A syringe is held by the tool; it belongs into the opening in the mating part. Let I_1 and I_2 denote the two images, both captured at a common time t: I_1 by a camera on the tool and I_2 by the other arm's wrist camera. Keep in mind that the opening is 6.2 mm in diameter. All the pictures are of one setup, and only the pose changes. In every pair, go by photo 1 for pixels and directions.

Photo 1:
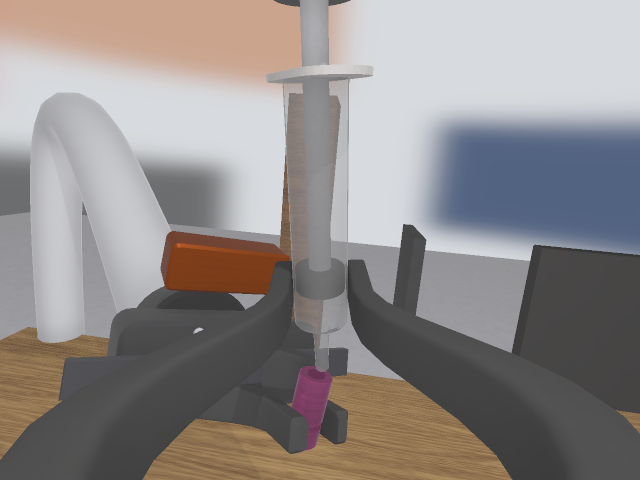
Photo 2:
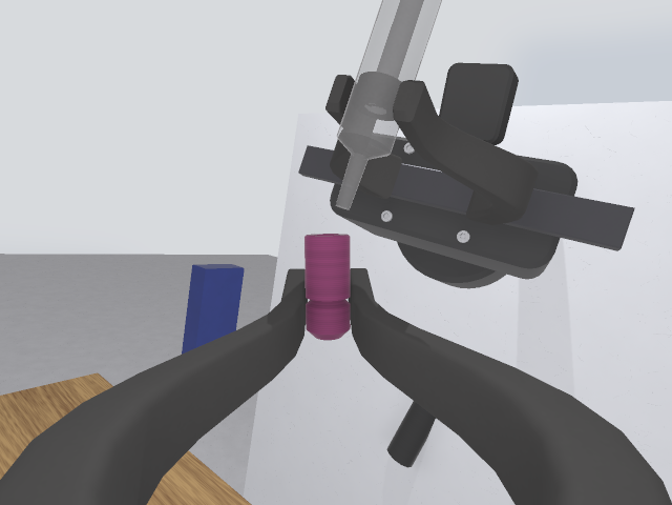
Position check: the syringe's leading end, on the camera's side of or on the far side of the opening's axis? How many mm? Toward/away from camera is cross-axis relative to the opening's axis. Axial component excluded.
camera's side, 7.9 mm
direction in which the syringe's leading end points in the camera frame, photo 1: [0.02, 0.94, 0.35]
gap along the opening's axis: 6.3 mm

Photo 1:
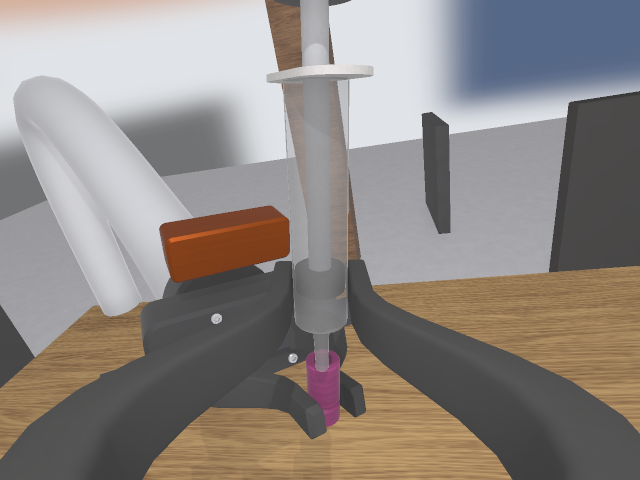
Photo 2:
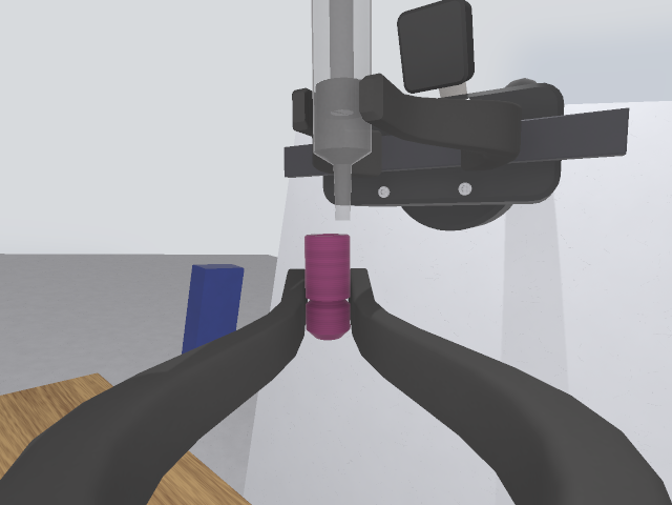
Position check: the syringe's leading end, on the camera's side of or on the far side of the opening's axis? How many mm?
camera's side, 7.5 mm
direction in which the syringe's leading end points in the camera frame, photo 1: [0.02, 0.94, 0.35]
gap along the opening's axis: 3.2 mm
